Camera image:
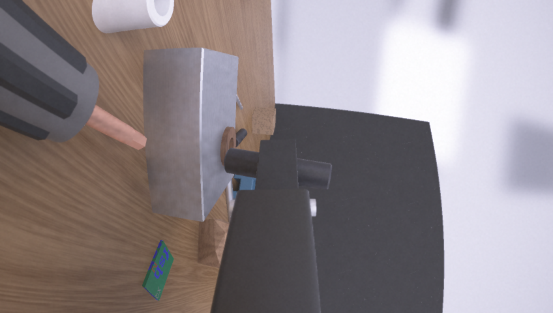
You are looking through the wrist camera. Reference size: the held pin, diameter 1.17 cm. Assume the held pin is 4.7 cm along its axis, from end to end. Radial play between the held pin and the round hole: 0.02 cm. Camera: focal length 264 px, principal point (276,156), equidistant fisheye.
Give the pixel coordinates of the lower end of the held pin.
(227,160)
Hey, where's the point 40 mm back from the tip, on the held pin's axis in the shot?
(315,174)
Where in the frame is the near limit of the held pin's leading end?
(224,160)
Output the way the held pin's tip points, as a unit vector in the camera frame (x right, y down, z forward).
[-0.98, -0.16, 0.16]
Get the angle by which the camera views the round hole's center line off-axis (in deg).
76°
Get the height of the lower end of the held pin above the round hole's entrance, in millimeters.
9.9 mm
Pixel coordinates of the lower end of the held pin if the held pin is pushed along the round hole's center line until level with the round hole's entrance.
(207,158)
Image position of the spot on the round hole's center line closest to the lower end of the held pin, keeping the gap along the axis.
(246,148)
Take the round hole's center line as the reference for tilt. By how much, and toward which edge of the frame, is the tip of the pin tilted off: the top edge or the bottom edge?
4° toward the top edge
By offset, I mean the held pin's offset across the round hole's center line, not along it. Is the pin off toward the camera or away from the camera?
toward the camera
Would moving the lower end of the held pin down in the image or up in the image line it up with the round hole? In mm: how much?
up, 7.1 mm
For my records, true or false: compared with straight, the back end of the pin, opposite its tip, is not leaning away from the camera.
True
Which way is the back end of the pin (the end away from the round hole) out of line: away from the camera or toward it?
Toward it
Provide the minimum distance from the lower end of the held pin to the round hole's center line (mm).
44.3 mm
